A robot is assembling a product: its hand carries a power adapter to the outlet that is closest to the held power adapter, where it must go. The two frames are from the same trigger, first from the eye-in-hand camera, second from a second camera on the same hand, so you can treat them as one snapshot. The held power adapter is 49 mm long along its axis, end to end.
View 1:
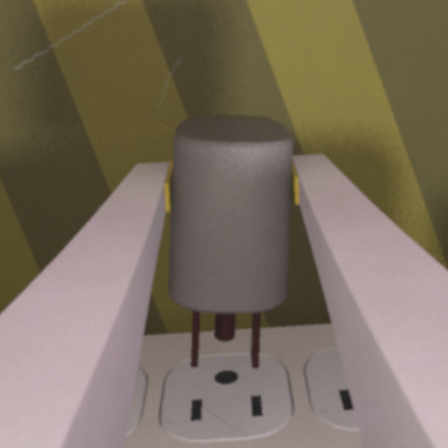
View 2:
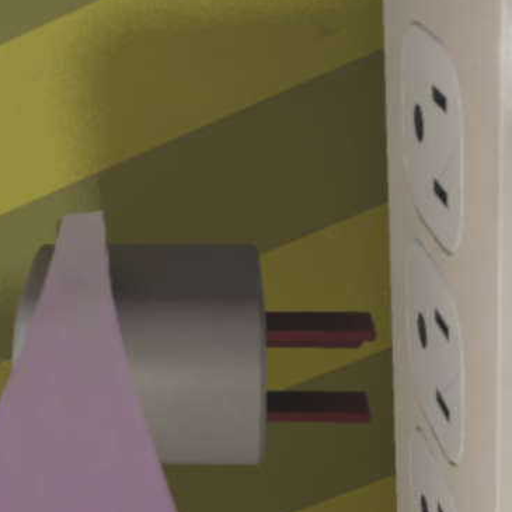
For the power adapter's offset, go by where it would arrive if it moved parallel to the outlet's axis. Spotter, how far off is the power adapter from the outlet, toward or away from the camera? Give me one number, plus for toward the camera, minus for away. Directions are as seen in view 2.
-1.2 mm

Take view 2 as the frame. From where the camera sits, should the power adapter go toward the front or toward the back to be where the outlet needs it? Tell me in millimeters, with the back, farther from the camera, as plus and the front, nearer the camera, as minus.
-1.2 mm

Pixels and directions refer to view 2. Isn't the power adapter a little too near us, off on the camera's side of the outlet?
No

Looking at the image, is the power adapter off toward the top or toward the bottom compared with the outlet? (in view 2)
It's off toward the top of the image.

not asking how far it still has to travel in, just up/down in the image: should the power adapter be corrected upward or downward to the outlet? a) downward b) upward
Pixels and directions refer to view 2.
a

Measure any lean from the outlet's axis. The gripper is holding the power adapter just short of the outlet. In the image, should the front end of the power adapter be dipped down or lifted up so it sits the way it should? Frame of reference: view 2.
up

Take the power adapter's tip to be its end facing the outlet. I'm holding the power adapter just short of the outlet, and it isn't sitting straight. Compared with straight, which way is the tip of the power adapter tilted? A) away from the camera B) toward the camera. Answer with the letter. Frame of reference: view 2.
B

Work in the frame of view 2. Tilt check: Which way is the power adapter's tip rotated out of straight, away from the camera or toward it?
The tip is rotated 1.9° toward the camera.

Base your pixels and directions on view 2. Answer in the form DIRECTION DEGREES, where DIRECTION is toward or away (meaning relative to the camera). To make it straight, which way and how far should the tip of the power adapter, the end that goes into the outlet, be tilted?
away 1.9
